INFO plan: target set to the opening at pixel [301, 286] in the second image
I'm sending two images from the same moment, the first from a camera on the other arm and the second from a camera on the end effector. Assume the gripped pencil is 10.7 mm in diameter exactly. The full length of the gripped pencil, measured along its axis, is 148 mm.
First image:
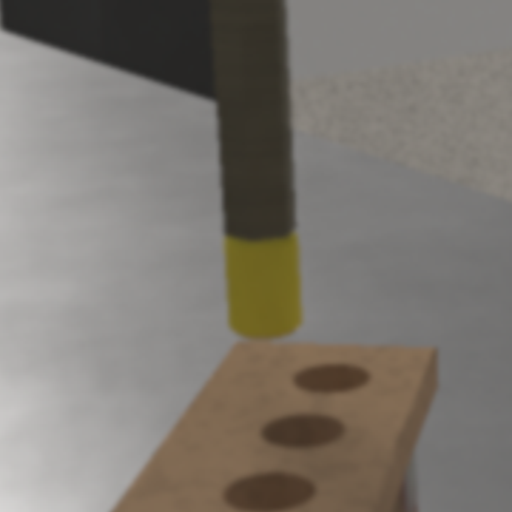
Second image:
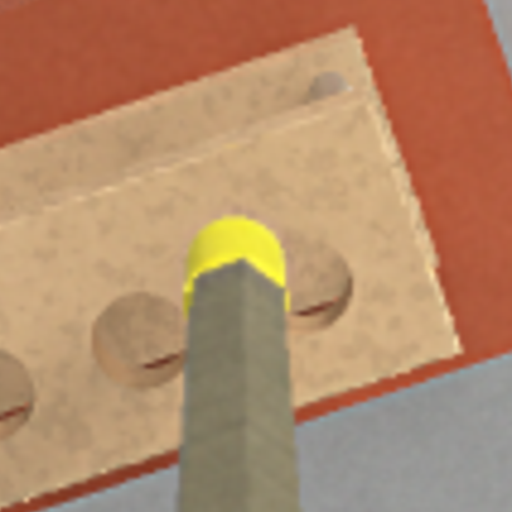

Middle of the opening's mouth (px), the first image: [331, 378]
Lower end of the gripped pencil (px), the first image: [266, 329]
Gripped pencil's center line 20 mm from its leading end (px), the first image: [258, 196]
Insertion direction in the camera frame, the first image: [0.00, 0.95, 0.32]
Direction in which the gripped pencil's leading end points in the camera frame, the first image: [0.00, 0.95, 0.31]
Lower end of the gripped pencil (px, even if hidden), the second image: [234, 261]
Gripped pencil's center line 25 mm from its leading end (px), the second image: [235, 339]
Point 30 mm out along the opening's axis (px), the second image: [307, 383]
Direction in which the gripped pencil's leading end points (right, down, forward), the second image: [-0.02, -0.16, 0.99]
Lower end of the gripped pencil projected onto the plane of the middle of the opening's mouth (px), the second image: [235, 235]
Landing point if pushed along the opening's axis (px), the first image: [269, 389]
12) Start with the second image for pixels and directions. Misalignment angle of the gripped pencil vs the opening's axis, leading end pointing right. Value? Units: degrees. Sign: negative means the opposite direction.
-1
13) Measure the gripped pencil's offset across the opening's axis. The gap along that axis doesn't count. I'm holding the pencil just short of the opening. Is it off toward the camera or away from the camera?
It's off toward the camera.
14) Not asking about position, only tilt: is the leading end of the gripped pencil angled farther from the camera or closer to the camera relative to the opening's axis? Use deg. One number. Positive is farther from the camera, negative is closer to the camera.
0
